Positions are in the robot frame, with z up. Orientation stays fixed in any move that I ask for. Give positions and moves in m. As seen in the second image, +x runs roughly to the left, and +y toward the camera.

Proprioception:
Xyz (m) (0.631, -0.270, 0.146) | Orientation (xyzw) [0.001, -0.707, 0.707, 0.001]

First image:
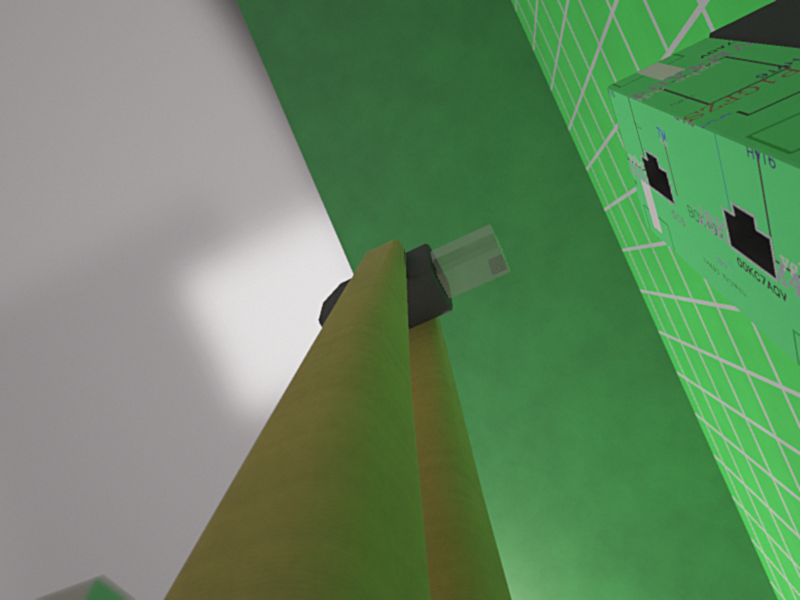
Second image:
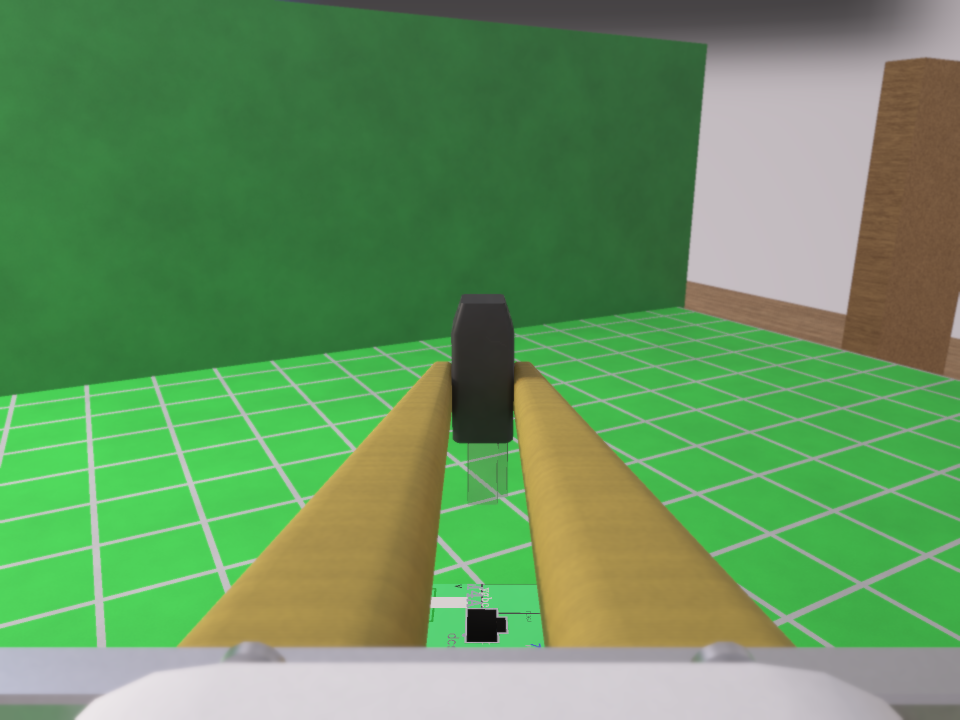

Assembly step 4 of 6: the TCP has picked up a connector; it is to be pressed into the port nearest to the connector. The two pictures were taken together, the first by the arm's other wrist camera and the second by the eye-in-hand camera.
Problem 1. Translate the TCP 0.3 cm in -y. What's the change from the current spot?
(0.000, -0.003, 0.000)

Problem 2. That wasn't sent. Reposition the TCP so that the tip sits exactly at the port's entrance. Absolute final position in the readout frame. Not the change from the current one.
(0.631, -0.270, 0.111)
